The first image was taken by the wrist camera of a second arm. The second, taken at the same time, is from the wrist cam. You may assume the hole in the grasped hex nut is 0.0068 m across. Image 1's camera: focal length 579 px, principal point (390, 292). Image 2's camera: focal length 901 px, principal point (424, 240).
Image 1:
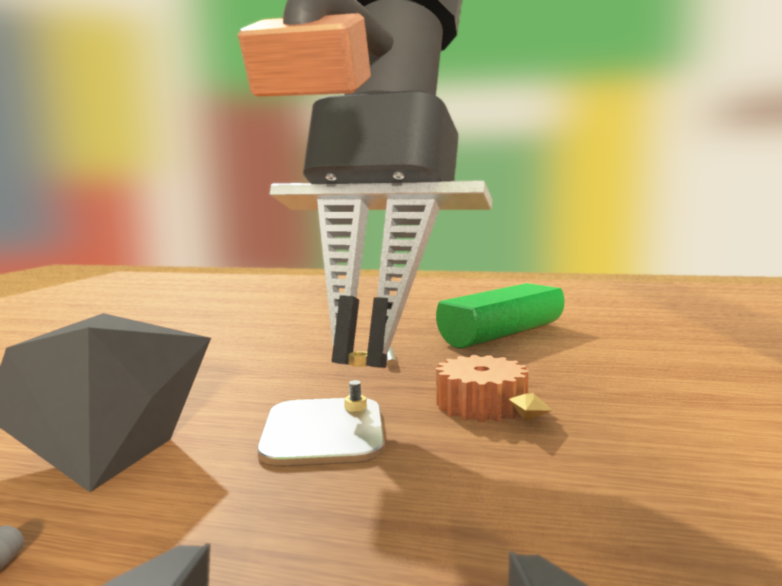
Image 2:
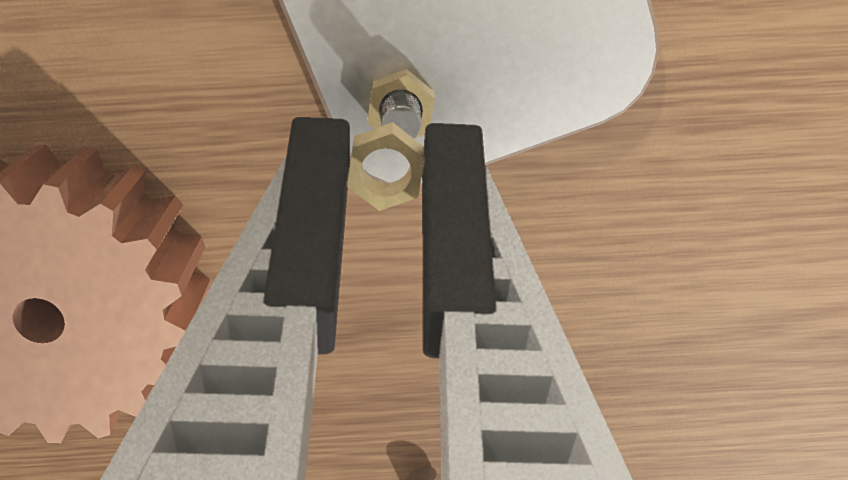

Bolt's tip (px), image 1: (354, 382)
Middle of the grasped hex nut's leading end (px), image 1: (360, 364)
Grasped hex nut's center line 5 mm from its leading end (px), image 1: (360, 354)
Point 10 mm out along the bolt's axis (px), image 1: (354, 362)
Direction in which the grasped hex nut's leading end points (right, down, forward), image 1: [0.01, 0.99, 0.16]
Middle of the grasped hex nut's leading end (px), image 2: (386, 159)
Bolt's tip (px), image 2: (401, 125)
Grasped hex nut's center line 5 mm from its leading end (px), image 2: (385, 172)
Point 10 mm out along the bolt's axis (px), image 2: (401, 145)
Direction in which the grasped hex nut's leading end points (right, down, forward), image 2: [-0.03, -0.42, 0.91]
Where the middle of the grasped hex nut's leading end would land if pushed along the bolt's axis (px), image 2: (386, 142)
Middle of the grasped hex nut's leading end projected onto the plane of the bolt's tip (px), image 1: (360, 381)
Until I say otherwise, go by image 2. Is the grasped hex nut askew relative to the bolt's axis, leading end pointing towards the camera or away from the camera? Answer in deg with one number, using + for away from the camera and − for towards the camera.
-2
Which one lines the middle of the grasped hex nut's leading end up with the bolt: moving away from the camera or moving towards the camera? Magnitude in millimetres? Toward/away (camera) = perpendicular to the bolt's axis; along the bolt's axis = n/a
2 mm towards
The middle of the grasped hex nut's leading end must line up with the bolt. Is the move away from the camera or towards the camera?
Towards
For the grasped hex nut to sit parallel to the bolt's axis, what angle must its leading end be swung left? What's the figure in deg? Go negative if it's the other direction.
0
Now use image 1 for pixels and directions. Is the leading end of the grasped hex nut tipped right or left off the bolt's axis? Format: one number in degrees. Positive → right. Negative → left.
-1
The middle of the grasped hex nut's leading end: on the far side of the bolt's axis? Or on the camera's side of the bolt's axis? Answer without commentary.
Far side
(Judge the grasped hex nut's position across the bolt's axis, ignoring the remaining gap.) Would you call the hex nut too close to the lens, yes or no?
No
